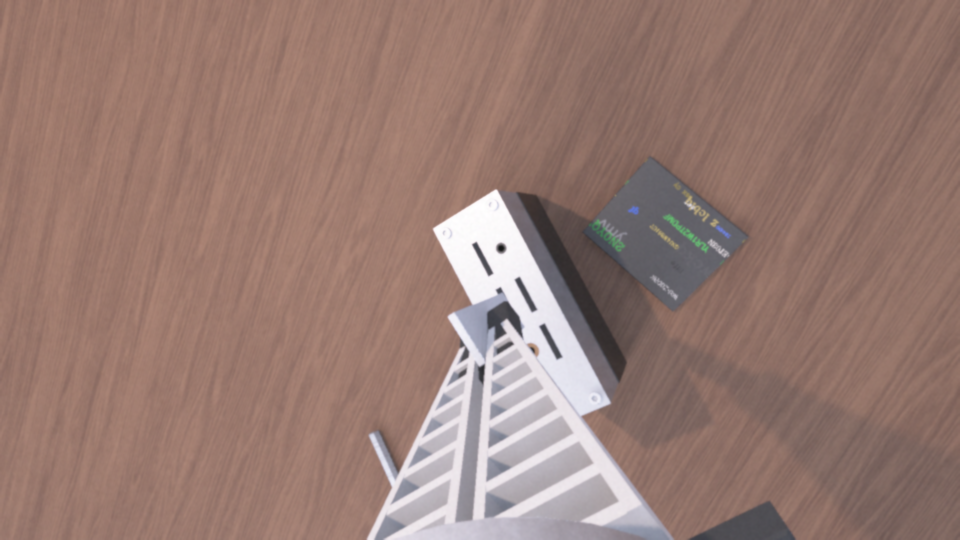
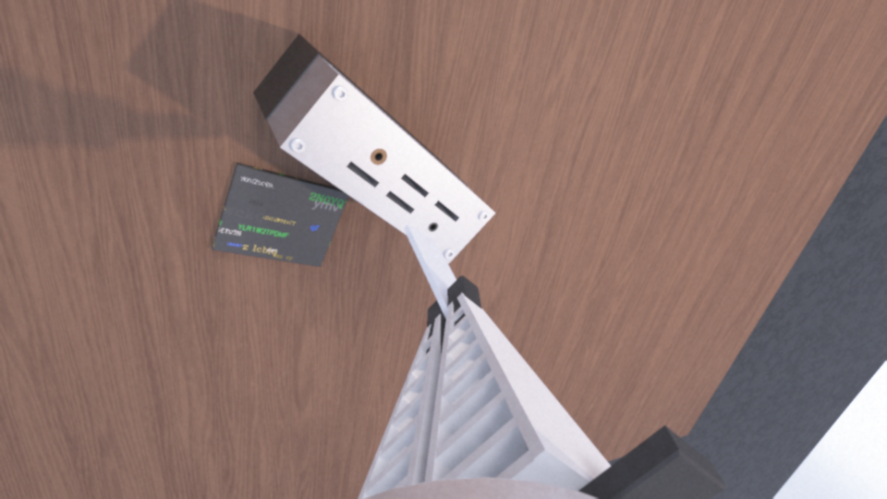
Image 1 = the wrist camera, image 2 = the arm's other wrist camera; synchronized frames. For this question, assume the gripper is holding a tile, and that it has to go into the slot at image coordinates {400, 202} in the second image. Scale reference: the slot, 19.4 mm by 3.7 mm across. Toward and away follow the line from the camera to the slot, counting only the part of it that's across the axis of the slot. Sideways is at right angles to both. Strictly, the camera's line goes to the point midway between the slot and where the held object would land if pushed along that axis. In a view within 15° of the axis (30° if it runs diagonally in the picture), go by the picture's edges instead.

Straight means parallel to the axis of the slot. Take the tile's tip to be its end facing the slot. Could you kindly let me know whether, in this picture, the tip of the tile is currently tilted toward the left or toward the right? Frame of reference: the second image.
The tip is tilted toward the right.
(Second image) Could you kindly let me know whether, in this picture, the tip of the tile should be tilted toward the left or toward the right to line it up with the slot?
The tip should be tilted toward the left.
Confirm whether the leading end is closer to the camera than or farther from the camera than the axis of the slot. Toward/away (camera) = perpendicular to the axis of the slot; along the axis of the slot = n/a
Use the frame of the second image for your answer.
closer
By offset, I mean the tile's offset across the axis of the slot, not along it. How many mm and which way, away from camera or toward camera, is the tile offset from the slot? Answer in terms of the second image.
3.5 mm toward the camera.
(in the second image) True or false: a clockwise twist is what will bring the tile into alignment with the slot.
True
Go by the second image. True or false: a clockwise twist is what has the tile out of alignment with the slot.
False
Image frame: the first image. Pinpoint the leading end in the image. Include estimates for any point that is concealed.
(511, 311)
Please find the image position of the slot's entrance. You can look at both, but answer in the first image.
(525, 294)
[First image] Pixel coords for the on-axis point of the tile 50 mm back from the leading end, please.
(487, 326)
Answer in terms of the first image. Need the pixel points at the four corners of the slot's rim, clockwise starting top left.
(513, 279), (519, 276), (537, 310), (531, 313)
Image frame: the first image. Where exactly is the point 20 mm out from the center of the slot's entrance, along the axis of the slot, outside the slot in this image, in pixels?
(514, 300)
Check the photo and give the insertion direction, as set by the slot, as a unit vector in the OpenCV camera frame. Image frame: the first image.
[0.35, -0.10, 0.93]
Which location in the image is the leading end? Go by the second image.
(419, 234)
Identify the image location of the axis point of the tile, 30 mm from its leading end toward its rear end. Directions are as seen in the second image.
(440, 275)
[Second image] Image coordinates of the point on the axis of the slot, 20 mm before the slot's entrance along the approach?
(414, 221)
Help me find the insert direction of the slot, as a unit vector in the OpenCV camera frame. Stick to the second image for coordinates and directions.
[-0.40, -0.53, 0.75]
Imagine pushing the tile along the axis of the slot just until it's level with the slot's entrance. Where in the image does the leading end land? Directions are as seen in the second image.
(393, 200)
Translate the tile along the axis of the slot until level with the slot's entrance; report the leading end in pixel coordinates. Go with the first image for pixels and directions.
(531, 300)
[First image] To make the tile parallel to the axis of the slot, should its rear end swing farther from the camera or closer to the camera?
farther
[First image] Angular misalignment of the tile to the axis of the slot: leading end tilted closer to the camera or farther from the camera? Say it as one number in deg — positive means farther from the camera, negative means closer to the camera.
7
